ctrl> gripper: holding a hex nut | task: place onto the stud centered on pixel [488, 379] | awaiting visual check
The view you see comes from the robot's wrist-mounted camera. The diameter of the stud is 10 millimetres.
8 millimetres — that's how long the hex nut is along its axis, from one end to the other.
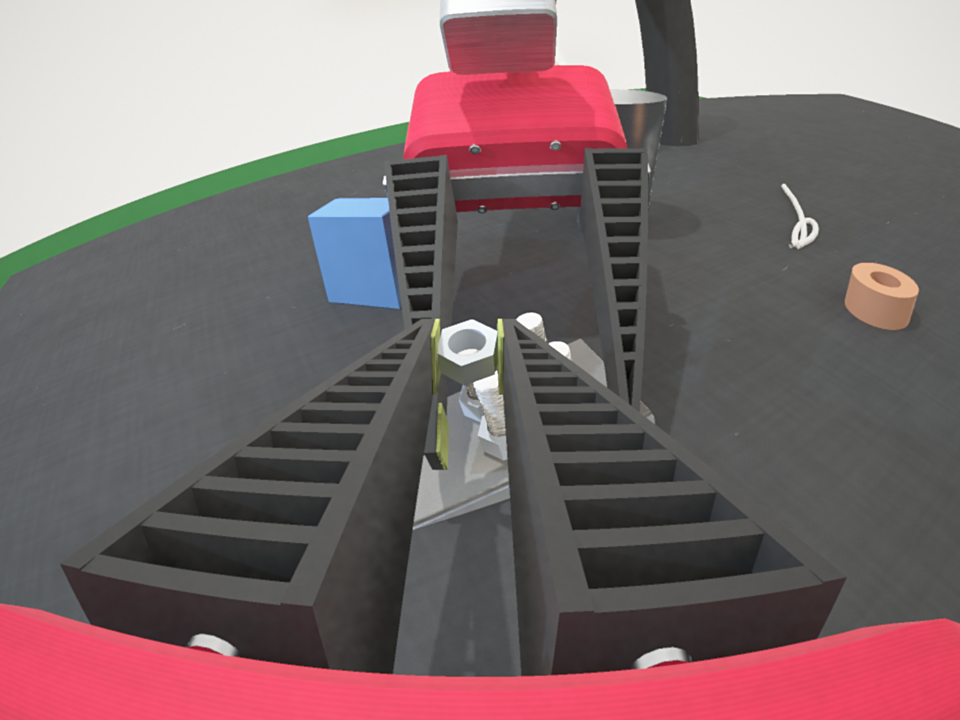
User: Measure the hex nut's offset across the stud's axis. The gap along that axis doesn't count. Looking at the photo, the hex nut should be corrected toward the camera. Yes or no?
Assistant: No
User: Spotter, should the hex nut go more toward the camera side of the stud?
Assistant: No
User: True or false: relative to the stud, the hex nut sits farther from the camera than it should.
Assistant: False
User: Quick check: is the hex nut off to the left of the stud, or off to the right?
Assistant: It's off to the left.
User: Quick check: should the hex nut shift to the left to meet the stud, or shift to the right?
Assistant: It should shift to the right.
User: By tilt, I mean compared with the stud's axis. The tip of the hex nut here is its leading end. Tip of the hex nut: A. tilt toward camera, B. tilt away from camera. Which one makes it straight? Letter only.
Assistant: A
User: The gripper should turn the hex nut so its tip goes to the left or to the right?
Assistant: So the tip goes to the right.
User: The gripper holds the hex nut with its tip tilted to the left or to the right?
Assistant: The tip is tilted to the left.
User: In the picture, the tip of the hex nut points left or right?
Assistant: left
